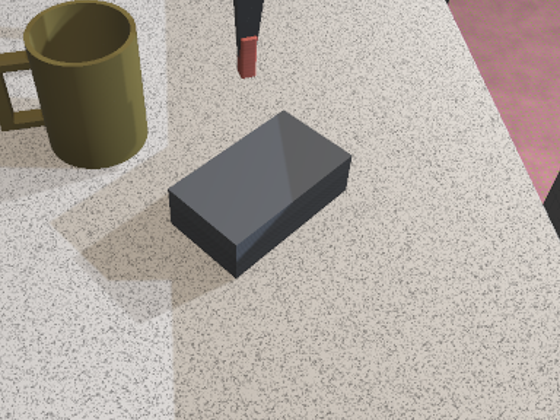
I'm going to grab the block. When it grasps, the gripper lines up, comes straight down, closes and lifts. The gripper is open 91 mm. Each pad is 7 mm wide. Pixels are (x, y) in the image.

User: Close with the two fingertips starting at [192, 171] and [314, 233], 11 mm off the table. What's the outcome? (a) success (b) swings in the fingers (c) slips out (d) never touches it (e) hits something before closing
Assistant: a
